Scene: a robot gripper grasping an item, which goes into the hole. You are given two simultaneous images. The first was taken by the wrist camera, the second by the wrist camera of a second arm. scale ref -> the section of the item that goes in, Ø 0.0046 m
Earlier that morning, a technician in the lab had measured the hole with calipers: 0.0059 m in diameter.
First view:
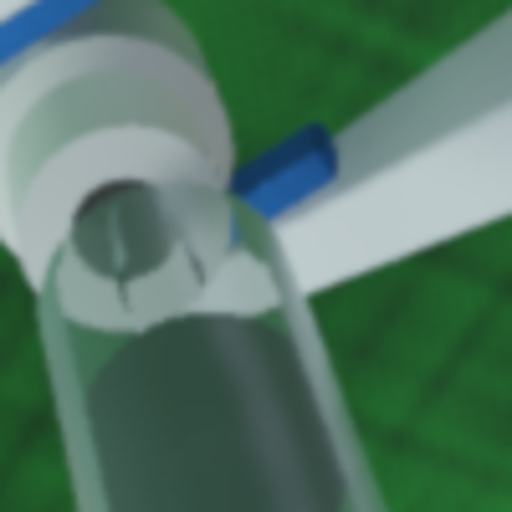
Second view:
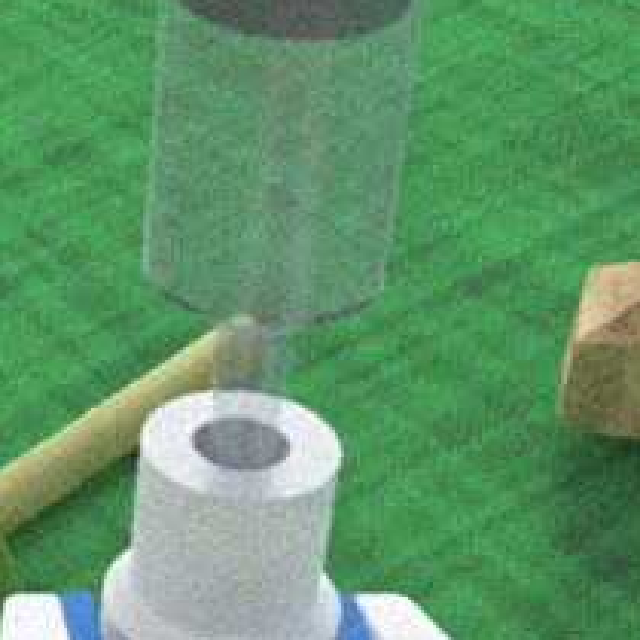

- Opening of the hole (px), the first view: [124, 229]
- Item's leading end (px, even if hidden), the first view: [142, 220]
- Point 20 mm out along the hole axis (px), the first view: [165, 367]
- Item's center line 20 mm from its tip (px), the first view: [185, 363]
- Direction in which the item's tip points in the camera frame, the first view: [-0.02, -0.49, 0.87]
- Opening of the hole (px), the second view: [240, 443]
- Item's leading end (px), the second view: [242, 451]
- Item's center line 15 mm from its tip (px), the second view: [267, 221]
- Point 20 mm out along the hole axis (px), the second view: [280, 132]
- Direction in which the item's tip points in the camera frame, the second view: [0.01, 0.81, 0.58]
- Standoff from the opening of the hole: 0.000 m
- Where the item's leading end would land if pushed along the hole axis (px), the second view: [242, 453]
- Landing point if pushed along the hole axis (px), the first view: [142, 219]

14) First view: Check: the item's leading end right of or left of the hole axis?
Right

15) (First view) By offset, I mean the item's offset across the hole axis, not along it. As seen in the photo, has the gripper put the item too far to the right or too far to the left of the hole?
It has put it too far to the right.

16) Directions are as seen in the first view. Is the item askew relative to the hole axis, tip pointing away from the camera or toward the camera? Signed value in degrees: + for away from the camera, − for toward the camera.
-1
